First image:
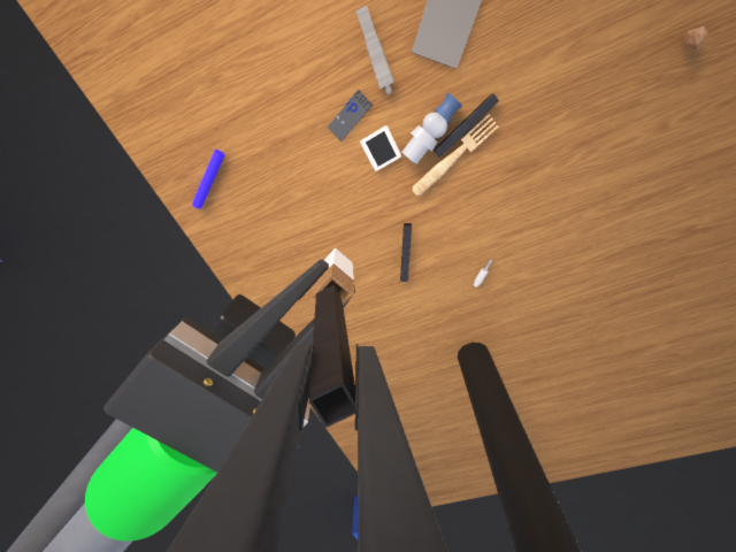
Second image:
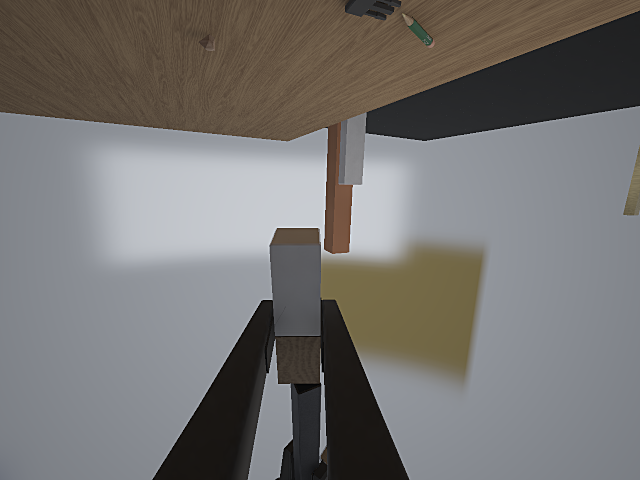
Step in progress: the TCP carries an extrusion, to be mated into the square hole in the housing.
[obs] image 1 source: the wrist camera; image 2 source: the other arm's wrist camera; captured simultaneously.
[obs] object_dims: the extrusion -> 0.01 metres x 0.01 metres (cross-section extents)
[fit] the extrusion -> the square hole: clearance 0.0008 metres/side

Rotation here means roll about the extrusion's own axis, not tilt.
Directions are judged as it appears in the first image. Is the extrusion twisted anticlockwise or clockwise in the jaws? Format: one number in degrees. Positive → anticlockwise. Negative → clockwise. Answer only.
26.8
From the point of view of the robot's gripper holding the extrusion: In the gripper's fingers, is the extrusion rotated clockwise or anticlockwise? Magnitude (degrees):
26.8° anticlockwise
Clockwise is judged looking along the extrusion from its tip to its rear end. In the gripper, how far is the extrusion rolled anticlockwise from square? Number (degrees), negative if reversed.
-26.8
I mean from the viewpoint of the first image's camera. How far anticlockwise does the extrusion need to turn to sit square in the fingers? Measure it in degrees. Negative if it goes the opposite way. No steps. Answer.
-26.8
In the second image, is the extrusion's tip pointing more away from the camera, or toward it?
toward
